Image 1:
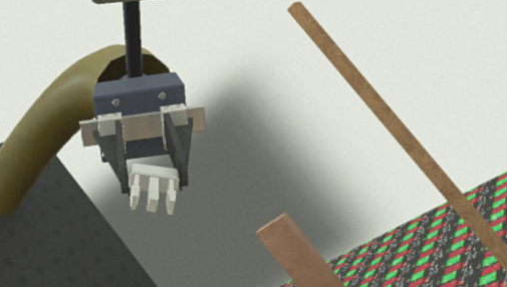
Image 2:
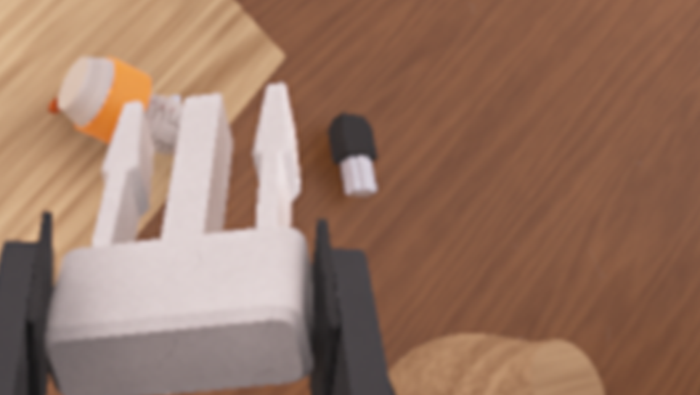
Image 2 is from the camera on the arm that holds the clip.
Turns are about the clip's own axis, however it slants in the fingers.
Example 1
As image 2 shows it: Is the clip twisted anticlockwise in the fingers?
Yes
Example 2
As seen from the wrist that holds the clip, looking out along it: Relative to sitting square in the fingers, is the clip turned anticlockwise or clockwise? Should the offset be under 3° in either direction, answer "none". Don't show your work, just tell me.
Anticlockwise
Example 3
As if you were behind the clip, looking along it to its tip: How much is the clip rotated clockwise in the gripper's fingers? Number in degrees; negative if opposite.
-14
